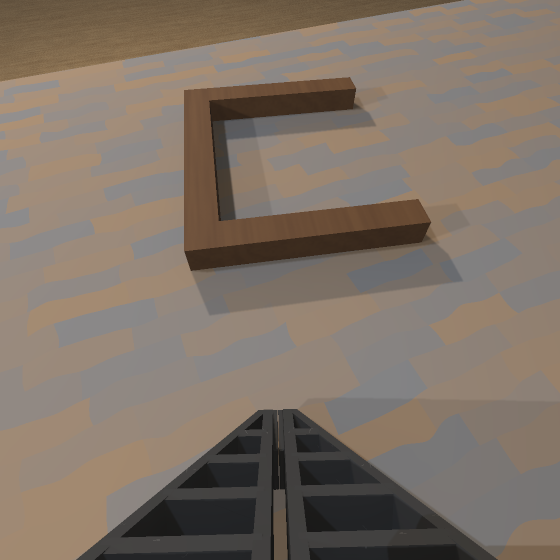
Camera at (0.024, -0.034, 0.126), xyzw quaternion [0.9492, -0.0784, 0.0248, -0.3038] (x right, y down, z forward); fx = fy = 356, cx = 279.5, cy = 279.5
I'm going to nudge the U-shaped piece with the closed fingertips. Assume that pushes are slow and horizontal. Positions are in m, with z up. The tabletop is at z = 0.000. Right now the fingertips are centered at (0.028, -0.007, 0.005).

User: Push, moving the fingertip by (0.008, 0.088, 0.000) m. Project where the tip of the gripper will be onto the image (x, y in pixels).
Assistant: (264, 227)

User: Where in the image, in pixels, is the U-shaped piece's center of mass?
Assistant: (258, 157)

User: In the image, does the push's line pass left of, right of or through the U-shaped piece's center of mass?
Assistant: Through it

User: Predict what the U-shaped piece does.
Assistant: It slides along with almost no turn.
